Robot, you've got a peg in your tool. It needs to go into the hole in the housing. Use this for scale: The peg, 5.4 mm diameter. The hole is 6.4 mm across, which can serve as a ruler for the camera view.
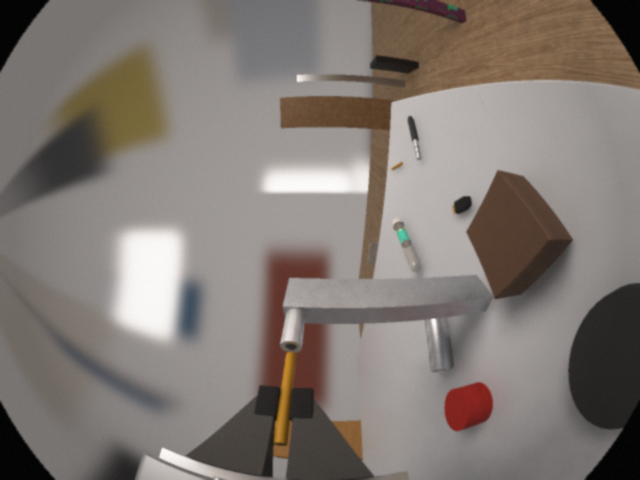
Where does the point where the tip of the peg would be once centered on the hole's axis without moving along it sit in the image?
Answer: [290, 349]

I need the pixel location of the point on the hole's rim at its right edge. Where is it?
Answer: [296, 348]

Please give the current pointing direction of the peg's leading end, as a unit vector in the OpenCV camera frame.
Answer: [0.00, -0.34, 0.94]

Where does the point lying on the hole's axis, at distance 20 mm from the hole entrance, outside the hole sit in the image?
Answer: [286, 380]

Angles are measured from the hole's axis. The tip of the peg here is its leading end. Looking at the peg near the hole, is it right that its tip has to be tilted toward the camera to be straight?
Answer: Yes

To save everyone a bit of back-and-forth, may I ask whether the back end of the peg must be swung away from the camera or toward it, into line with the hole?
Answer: Away

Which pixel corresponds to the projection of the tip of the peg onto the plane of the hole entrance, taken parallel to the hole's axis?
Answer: [291, 352]

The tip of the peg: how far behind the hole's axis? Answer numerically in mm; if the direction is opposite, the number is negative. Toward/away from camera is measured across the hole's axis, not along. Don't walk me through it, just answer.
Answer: 5.5

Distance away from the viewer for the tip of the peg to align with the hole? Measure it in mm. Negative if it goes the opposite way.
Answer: -5.5

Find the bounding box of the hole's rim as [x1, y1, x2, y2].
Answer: [284, 343, 296, 350]

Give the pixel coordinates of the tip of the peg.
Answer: [291, 355]

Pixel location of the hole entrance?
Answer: [290, 347]

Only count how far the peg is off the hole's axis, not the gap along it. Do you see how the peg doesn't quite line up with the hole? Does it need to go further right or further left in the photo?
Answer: It needs to go further left.

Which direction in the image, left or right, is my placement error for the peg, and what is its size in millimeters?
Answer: Right, 0.8 mm
